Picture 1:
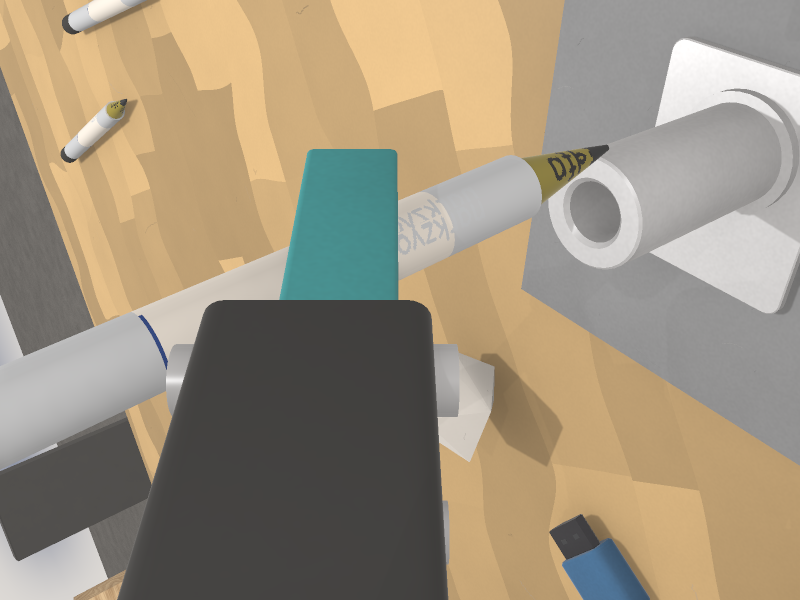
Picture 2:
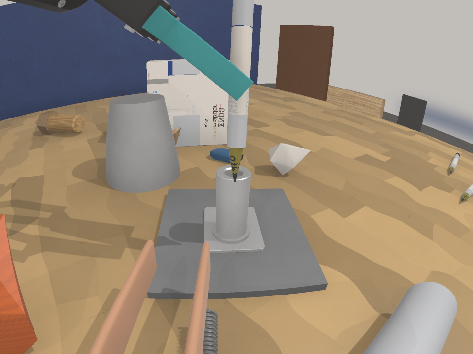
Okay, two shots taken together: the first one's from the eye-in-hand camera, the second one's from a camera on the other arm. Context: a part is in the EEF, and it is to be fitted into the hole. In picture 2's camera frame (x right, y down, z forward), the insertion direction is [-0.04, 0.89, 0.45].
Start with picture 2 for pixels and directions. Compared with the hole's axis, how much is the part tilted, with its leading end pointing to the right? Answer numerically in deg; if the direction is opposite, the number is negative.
0
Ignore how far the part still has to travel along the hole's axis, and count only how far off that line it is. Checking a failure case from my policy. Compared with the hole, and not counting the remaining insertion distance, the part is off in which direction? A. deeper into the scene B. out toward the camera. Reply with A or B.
B
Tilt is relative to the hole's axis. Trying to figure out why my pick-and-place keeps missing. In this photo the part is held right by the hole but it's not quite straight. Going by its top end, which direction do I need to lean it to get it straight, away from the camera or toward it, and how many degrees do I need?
Toward the camera, 4°
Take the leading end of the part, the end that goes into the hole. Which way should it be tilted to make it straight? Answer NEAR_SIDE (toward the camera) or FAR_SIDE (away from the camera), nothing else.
FAR_SIDE
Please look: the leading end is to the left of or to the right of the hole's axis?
right
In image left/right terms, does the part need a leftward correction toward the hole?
Yes
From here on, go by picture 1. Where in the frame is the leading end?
(606, 147)
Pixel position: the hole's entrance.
(591, 213)
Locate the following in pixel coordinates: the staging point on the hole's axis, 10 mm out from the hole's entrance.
(548, 231)
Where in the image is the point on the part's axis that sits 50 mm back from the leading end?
(333, 269)
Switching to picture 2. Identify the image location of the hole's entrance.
(233, 171)
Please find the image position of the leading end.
(234, 181)
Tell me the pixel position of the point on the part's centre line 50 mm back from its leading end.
(239, 79)
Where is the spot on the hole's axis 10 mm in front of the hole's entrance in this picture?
(234, 154)
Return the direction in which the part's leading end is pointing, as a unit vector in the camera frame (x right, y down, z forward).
[-0.05, 0.92, 0.39]
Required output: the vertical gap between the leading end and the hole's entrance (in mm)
0.2 mm
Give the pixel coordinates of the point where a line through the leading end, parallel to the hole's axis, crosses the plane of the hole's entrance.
(234, 181)
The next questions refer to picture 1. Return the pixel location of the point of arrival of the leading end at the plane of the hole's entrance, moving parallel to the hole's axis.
(607, 147)
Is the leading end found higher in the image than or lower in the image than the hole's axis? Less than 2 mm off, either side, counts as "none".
higher
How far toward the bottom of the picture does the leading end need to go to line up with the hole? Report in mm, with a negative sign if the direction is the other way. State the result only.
8.5
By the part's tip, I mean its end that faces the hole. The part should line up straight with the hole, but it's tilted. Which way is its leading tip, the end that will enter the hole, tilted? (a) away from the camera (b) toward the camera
b
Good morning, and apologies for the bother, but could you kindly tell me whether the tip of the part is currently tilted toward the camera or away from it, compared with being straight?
Toward
